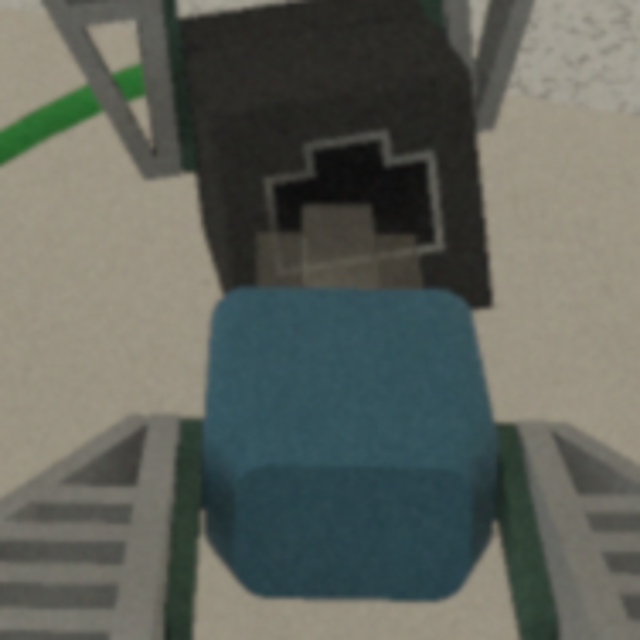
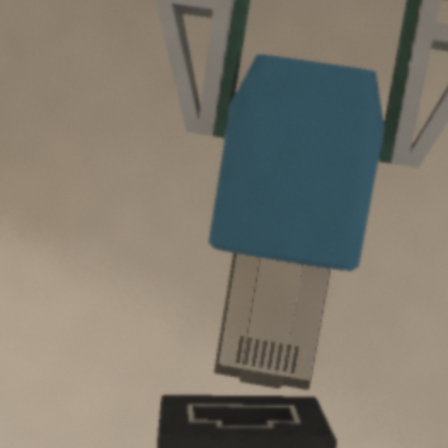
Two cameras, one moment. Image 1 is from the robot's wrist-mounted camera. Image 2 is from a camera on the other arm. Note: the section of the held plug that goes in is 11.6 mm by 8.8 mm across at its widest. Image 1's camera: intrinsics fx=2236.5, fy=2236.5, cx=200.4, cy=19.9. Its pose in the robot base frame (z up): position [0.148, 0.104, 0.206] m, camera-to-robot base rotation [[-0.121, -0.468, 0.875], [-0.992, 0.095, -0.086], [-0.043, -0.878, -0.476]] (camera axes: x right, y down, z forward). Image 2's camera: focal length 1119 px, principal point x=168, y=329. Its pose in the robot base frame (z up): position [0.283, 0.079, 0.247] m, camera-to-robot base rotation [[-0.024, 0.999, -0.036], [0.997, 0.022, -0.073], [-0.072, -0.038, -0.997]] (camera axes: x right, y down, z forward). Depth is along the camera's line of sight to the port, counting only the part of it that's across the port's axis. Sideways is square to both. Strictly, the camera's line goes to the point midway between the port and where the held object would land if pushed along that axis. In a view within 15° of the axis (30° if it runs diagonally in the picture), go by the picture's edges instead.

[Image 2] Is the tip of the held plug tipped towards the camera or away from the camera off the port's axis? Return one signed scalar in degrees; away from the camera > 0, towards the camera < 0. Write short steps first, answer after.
If it were straight, the held plug would be seen about 77° from end-on
It's seen about 78° from end-on
Its back end leans 78 - 77 = 1° away from the camera, so its tip points towards the camera
Answer: -1

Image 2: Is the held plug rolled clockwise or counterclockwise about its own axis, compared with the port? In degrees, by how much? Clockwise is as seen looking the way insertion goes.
7 degrees clockwise

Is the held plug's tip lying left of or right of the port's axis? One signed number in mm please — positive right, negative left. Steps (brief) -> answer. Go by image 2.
Tip at x=262, y=377, port at x=242, y=413
Gap along the axis ≈ 3.9 mm
Pushed straight in, it lands at x=262, y=408
Its miss has a component of 19.2 px right
Scale that way ≈ 8.23 px/mm
Offset = 19.2 / 8.23 = 2.3 mm
Answer: 2.3

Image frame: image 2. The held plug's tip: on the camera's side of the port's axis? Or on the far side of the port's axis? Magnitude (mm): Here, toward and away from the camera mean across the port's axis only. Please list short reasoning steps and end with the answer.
Image 2: tip at x=262, y=377, port at x=242, y=413
Image 1: tip at x=335, y=273, port at x=354, y=213
Let g be the gap along the axis, d the offset away from image 2's camera, and s the offset to the right in image 2
s ≈ 2.3 mm
In image 2 it looks 4.6 mm out along the axis: 0.97 g + 0.25 d = 4.6
In image 1 it looks 3.3 mm out along the axis: 0.39 g + 0.85 d - 0.35 s = 3.3
Solving: g = 4.0 mm, d = 3.0 mm
Answer: 3.0 mm to the far side

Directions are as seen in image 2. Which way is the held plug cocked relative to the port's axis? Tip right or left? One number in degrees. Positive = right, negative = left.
-8

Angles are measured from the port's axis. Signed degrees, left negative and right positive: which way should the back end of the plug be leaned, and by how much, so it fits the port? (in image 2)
-8°
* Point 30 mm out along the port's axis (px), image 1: x=437, y=380
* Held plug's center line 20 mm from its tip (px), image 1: x=343, y=395
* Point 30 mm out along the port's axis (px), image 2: x=247, y=163
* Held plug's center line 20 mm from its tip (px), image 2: x=290, y=215
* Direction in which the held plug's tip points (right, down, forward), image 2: [-0.15, 0.97, 0.17]
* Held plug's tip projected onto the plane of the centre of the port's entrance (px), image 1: x=326, y=254

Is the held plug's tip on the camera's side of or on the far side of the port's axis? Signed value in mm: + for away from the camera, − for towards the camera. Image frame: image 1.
2.0

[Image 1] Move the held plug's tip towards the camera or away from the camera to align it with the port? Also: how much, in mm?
2.0 mm towards
